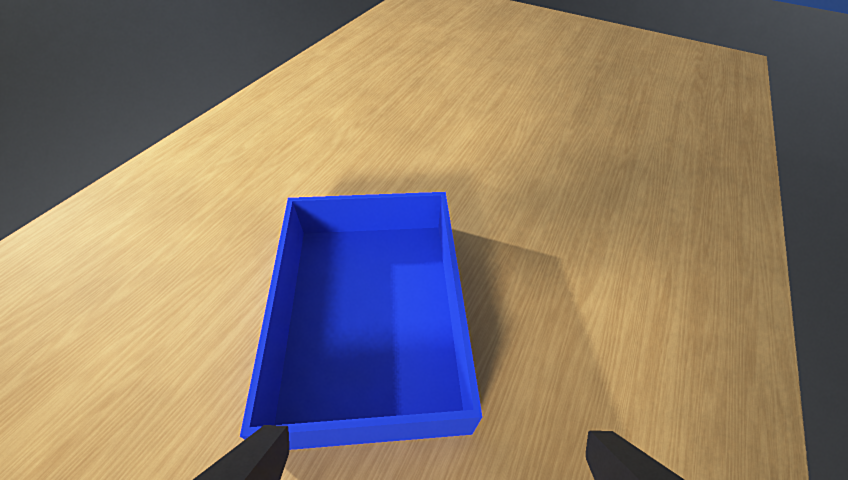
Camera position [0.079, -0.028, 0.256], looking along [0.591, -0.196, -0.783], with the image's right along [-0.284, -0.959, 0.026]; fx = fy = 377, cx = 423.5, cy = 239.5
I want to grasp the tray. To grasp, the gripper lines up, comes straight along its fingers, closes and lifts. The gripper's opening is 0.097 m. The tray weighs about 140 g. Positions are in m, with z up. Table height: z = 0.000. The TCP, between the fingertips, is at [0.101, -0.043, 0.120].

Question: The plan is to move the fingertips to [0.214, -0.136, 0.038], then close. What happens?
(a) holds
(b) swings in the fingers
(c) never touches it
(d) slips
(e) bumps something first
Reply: a
